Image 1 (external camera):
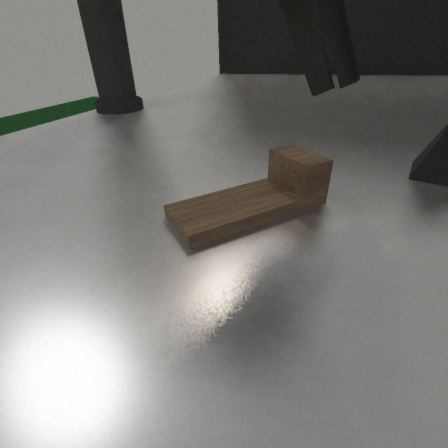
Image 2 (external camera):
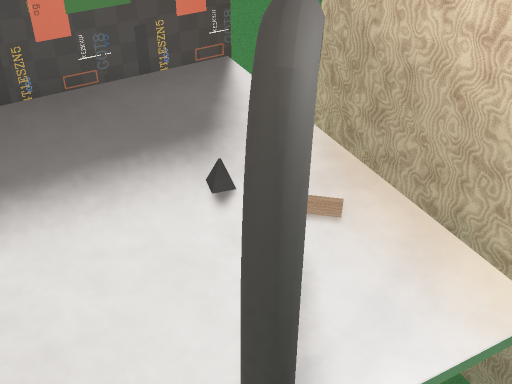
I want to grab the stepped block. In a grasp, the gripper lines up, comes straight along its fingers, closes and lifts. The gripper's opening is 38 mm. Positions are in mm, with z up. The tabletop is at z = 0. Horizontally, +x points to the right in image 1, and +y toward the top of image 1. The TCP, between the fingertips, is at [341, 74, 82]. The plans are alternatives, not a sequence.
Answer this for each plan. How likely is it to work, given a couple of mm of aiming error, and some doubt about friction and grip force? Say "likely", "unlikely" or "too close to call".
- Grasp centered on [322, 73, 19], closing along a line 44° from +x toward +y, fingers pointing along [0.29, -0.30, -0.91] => likely
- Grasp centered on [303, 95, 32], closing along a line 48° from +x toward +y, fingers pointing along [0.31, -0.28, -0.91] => unlikely
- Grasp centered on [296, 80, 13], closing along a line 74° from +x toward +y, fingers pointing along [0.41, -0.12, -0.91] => unlikely
